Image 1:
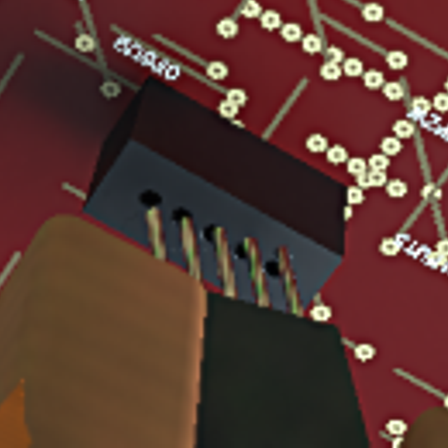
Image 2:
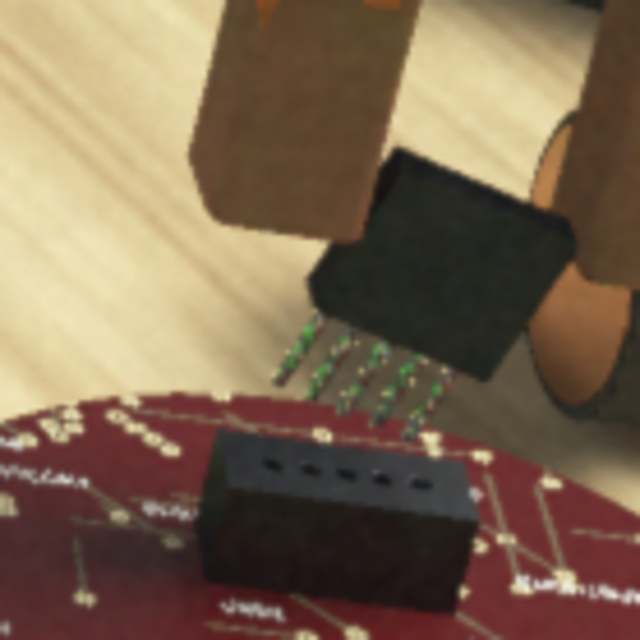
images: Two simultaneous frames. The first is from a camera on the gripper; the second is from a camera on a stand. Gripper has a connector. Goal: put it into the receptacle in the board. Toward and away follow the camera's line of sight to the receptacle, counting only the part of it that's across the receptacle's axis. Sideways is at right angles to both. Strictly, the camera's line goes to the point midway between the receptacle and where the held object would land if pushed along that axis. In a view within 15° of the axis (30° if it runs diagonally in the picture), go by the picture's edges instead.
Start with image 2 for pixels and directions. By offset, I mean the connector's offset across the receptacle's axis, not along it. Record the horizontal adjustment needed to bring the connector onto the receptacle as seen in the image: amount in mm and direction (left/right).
1.4 mm right

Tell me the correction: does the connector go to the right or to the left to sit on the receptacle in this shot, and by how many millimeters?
To the right, 1.4 millimeters

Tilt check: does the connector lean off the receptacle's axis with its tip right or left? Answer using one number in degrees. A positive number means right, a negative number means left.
-17

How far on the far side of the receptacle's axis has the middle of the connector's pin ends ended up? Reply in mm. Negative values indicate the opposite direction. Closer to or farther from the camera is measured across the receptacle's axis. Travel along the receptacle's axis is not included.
2.5

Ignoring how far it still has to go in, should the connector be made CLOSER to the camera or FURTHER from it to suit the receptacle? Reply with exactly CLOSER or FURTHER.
CLOSER
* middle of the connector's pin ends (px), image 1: (218, 233)
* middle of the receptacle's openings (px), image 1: (212, 234)
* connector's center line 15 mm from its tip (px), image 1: (256, 422)
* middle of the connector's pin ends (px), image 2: (341, 411)
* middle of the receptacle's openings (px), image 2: (347, 473)
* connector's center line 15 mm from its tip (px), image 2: (453, 246)
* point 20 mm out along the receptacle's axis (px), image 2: (409, 229)
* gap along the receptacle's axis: 3.3 mm
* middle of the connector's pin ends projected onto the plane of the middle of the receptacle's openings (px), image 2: (332, 450)
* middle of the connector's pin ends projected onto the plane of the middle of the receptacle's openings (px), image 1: (223, 203)
